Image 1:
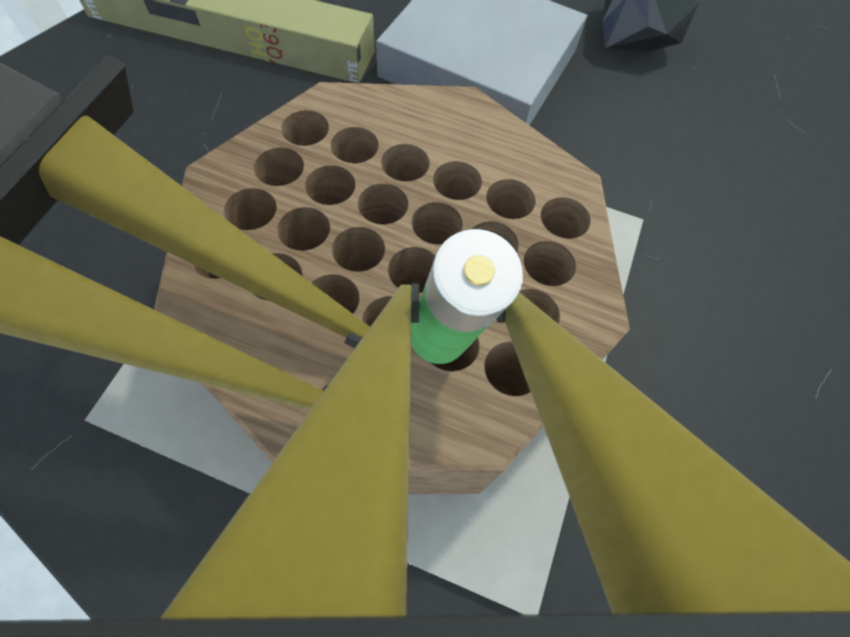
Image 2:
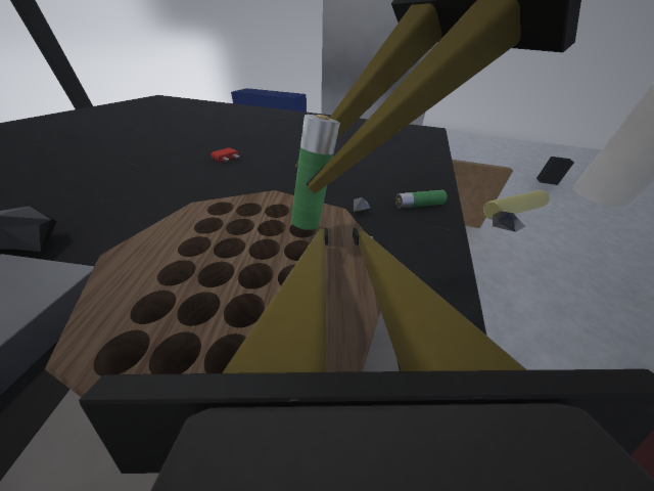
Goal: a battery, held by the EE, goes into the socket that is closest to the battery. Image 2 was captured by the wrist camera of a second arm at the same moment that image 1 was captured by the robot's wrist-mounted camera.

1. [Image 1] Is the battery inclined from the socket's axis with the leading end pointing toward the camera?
no

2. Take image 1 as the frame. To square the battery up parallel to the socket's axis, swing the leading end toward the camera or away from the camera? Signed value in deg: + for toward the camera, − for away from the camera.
10.5

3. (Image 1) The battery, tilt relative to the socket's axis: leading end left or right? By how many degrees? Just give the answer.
left, 5.7°

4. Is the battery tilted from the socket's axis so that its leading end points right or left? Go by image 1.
left

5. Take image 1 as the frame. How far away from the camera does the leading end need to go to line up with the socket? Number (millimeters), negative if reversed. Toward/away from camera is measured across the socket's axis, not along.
1.5

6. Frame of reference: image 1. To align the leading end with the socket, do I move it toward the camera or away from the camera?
away

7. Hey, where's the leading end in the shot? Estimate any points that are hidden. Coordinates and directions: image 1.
(438, 334)

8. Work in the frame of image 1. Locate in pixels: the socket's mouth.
(450, 344)

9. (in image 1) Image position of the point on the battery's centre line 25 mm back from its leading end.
(449, 318)

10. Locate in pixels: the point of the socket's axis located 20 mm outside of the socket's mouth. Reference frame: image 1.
(456, 321)

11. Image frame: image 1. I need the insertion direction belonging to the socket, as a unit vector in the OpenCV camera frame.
[-0.05, 0.43, 0.90]

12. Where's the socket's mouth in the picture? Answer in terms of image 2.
(303, 229)

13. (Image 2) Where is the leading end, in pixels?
(305, 222)

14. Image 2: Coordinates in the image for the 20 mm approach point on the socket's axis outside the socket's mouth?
(302, 207)

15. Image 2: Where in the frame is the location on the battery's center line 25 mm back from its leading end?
(310, 191)

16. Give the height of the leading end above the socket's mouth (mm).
9.6 mm

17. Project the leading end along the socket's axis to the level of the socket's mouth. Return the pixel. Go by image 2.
(305, 232)

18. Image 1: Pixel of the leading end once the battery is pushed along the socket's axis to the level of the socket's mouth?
(436, 345)
